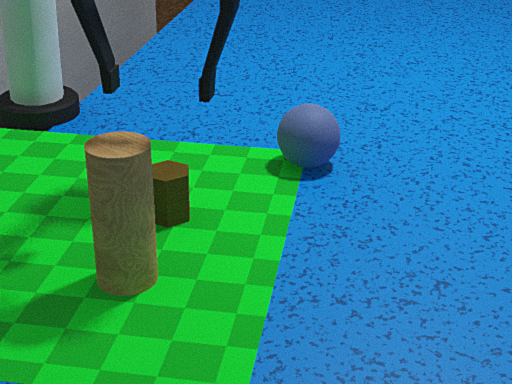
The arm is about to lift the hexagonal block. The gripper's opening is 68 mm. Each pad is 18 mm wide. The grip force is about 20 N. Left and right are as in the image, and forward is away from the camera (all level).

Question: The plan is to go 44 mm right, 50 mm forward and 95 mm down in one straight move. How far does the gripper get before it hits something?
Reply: About 97 mm
